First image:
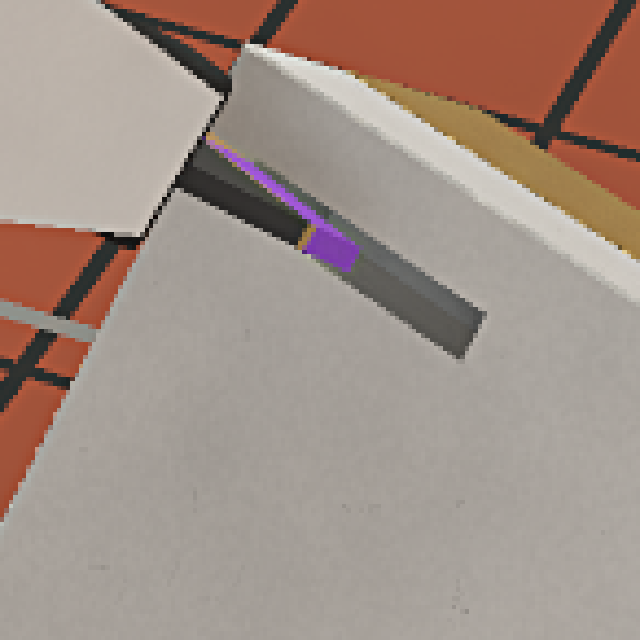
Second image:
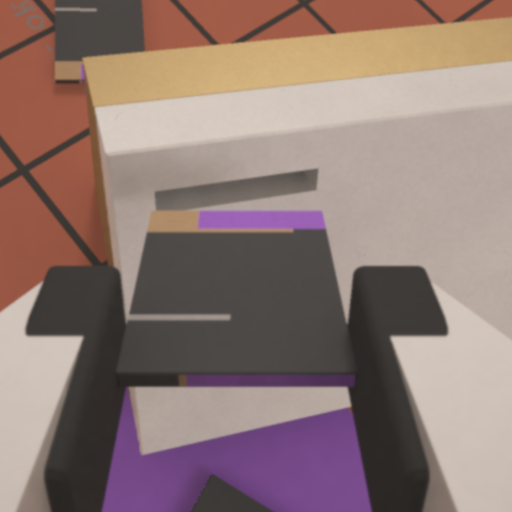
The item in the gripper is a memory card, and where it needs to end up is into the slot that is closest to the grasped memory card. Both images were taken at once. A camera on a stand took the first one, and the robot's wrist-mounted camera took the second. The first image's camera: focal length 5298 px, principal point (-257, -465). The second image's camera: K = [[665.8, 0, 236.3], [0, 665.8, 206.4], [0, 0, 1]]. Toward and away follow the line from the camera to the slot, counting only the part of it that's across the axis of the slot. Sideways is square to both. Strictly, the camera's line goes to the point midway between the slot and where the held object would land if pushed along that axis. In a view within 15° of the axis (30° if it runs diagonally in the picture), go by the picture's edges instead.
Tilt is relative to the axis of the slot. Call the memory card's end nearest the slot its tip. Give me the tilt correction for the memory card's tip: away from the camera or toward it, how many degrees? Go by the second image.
Toward the camera, 11°
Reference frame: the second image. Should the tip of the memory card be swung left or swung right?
It should be swung left.
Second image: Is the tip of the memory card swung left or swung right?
It's swung right.
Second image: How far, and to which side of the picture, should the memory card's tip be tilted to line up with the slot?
13° to the left
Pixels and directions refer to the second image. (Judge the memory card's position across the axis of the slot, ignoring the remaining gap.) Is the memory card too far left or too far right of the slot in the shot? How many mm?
Left, 1.9 mm
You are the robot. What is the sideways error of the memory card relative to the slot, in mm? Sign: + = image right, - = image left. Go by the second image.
-1.9 mm
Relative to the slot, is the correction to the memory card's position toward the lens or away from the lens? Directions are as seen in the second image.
Away from the lens
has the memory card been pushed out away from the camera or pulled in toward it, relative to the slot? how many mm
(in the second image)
pulled in toward the camera, 3.1 mm
